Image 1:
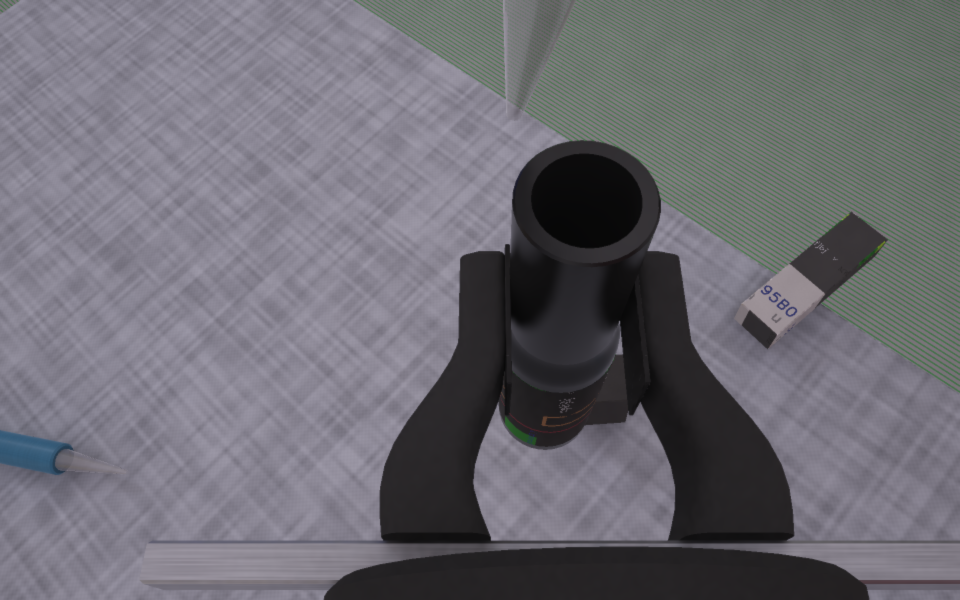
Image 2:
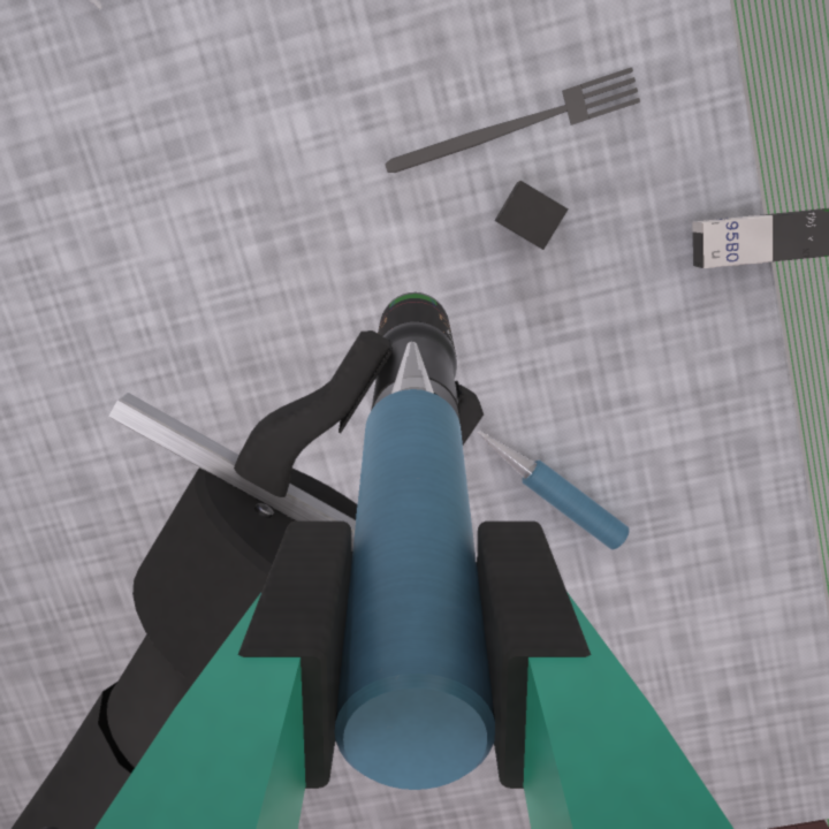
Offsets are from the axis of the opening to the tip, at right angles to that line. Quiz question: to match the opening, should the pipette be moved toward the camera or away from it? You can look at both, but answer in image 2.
Away from it

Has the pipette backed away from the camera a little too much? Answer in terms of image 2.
No

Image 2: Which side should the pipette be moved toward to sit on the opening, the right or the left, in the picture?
right

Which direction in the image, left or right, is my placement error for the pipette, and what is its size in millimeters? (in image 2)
Left, 0.7 mm

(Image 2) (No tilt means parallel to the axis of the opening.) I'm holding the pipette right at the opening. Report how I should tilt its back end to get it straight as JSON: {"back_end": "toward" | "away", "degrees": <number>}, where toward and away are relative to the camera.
{"back_end": "toward", "degrees": 9}

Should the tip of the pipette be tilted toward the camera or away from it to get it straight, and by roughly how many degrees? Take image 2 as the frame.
Away from the camera, 9°

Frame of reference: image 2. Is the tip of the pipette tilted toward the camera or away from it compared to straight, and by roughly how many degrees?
Toward the camera, 9°
